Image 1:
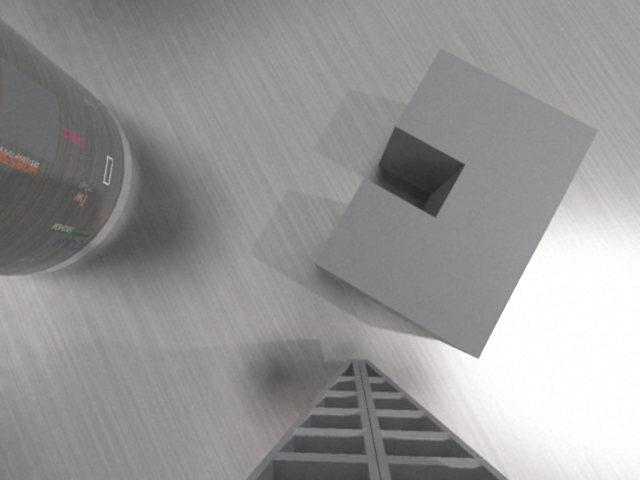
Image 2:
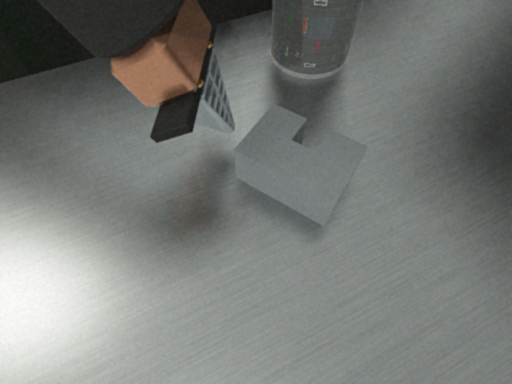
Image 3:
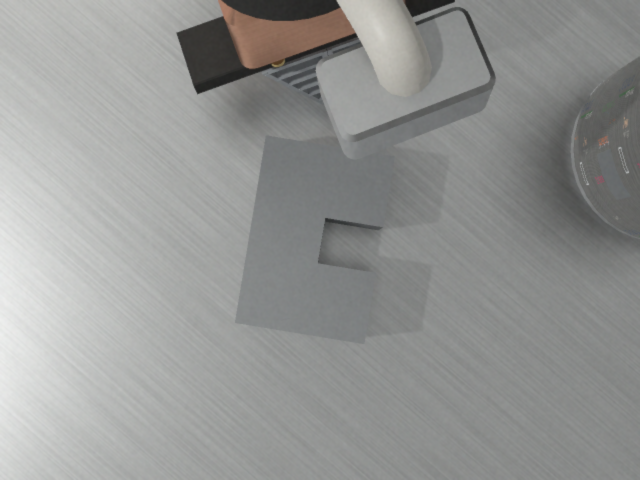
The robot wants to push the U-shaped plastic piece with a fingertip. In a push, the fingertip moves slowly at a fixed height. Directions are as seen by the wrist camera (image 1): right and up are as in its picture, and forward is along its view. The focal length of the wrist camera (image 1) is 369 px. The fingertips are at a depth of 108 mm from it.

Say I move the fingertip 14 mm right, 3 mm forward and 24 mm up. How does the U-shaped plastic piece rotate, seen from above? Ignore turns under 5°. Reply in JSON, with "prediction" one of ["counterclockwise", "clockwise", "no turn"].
{"prediction": "no turn"}

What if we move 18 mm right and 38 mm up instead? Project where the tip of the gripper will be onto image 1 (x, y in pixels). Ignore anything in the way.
(419, 240)
